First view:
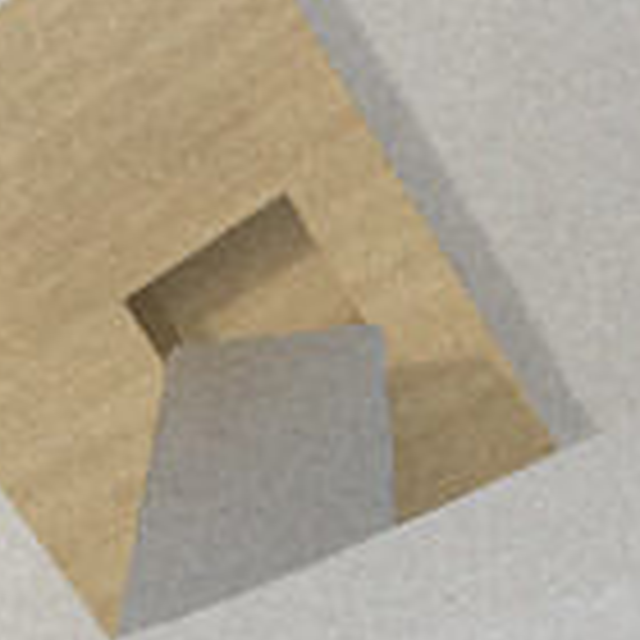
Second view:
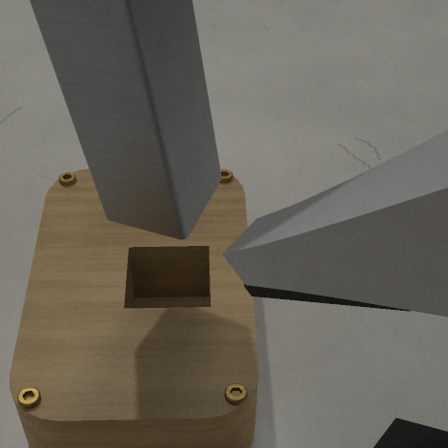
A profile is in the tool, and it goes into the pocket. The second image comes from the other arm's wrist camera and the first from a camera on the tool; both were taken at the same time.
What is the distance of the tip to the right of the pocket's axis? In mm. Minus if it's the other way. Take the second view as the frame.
+0.3

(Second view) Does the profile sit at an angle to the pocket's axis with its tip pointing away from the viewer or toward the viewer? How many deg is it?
away, 5°

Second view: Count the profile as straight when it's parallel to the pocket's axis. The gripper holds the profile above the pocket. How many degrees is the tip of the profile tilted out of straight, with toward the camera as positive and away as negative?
-5°

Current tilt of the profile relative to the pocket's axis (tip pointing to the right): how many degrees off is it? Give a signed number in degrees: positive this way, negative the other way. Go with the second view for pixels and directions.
+8

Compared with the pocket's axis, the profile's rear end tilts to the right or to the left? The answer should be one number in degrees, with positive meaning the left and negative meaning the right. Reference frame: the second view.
+8

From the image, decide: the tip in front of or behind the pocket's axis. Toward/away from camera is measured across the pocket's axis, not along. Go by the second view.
in front

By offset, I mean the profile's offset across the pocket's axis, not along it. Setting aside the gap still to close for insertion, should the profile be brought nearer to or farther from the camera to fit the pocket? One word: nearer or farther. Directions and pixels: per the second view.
farther

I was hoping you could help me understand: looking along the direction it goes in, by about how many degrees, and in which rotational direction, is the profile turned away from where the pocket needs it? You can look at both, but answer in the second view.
26° clockwise

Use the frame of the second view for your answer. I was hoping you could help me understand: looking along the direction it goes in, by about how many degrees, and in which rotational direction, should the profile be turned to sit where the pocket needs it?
26° counterclockwise
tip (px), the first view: [282, 430]
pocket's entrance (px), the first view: [252, 325]
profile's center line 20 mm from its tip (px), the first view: [277, 536]
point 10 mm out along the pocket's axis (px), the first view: [254, 349]
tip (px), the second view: [164, 196]
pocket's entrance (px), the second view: [168, 275]
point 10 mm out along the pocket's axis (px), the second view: [166, 247]
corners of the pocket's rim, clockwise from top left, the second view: [128, 247], [209, 245], [210, 306], [123, 308]
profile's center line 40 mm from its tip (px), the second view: [125, 45]
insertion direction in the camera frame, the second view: [0.01, 0.71, 0.71]
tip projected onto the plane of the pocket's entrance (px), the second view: [170, 286]
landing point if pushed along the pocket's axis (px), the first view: [272, 348]
